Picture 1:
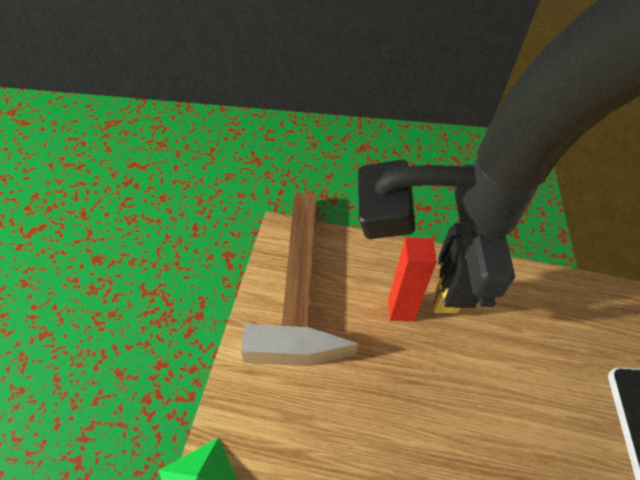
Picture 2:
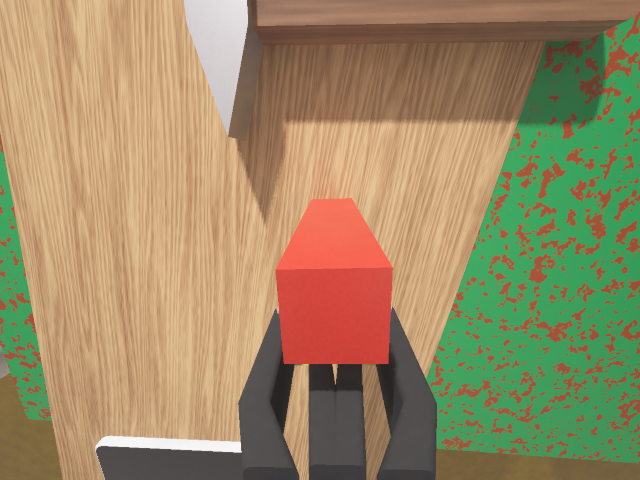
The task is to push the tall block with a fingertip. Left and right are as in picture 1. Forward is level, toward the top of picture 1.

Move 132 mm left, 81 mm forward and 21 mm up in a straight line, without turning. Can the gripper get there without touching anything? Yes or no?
No
